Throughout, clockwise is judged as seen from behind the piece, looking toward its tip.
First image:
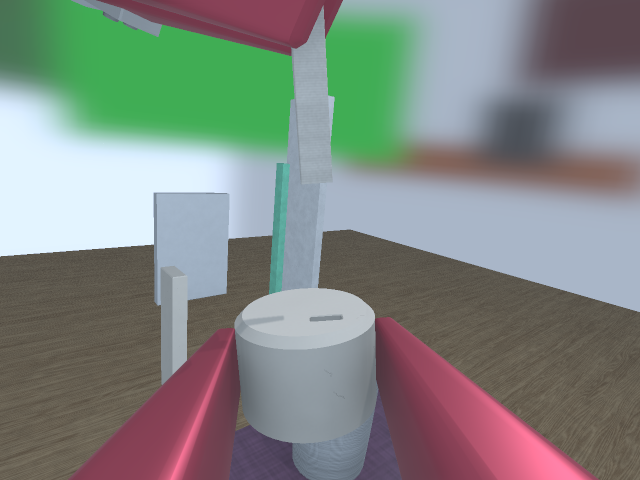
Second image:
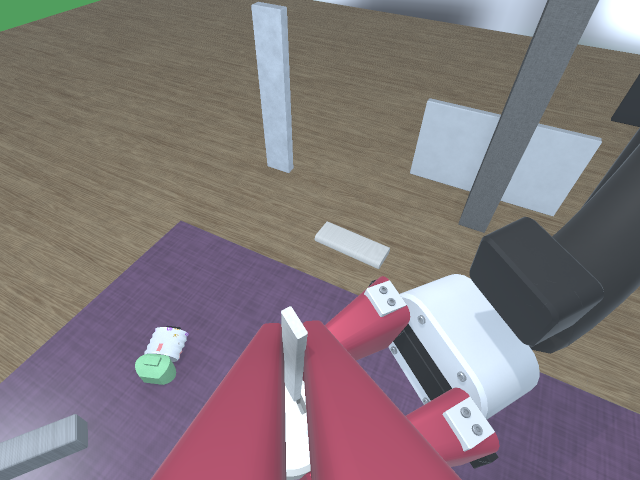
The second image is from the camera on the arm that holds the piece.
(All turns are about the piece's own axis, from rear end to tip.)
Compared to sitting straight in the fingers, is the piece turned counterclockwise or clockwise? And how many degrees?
Counterclockwise, 28 degrees
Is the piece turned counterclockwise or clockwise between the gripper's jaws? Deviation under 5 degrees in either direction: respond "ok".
Counterclockwise
